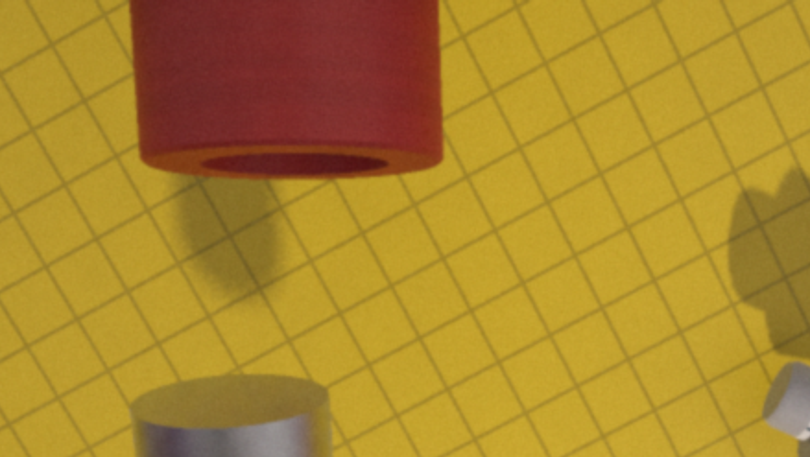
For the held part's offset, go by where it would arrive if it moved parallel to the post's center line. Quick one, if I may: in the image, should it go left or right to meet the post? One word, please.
left
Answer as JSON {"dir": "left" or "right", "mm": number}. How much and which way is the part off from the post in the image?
{"dir": "right", "mm": 4.9}
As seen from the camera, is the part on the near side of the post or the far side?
far
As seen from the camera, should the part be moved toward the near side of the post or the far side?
near
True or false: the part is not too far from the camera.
False
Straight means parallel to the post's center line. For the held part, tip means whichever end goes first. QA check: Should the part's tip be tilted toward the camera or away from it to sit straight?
The tip should be tilted 11° away from the camera.
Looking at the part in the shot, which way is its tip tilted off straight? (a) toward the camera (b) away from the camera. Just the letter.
a
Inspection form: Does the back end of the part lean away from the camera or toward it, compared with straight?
The back end leans 11° away from the camera.
